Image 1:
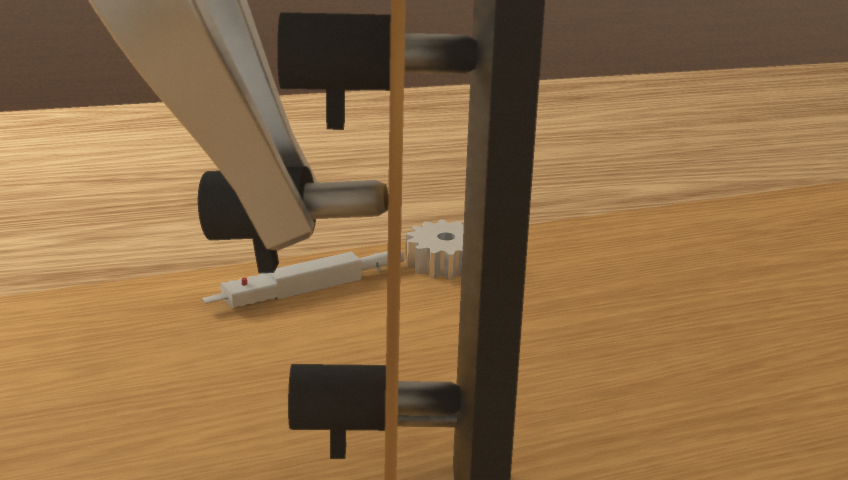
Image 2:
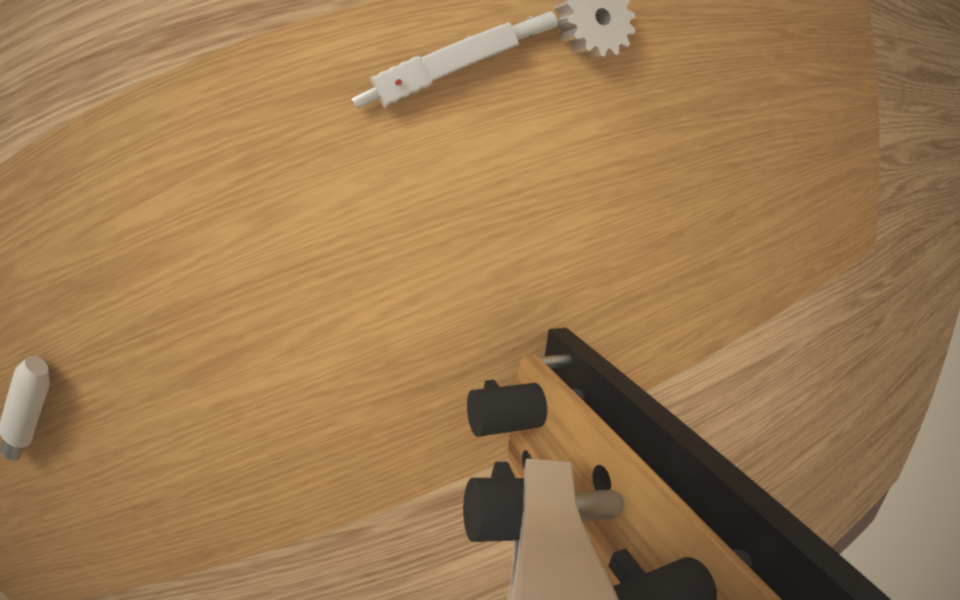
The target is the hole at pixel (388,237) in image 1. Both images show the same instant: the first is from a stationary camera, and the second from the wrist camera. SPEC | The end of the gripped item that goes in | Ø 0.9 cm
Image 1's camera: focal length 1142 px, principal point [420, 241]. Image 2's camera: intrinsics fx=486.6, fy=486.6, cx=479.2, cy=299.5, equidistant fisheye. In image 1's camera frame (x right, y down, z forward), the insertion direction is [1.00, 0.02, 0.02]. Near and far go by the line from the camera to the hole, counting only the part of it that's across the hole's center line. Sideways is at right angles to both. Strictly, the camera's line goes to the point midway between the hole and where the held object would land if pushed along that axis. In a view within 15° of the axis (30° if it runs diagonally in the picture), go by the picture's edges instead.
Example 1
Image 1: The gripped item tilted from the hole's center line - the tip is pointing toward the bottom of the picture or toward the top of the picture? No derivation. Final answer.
up
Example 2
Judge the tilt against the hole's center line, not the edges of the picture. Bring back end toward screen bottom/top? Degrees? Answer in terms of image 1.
Toward screen top, 3°
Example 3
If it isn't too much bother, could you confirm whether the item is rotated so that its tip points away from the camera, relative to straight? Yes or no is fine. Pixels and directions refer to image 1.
No
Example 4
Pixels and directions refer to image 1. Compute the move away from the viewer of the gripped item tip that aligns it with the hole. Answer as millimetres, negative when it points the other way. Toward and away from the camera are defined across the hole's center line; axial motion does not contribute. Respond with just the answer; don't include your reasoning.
+5
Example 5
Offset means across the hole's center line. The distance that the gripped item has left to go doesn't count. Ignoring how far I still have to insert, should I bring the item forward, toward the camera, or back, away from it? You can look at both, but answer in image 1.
I should bring it back.
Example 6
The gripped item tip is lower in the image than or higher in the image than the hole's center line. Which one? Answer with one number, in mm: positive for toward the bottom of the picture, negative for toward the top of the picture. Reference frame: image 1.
-10
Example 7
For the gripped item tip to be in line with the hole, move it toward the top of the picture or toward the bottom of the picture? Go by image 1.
down
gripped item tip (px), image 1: [386, 197]
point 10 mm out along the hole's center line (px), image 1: [348, 237]
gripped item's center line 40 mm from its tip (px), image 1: [227, 205]
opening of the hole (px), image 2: [601, 481]
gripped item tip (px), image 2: [617, 503]
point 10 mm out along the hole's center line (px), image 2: [573, 488]
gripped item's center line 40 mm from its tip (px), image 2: [488, 509]
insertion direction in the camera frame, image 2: [0.94, -0.04, 0.35]
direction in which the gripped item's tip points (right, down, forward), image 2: [0.95, 0.12, 0.27]
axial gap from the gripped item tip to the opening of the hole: 1 mm
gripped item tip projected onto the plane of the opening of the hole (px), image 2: [619, 503]
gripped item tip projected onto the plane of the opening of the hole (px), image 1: [389, 197]
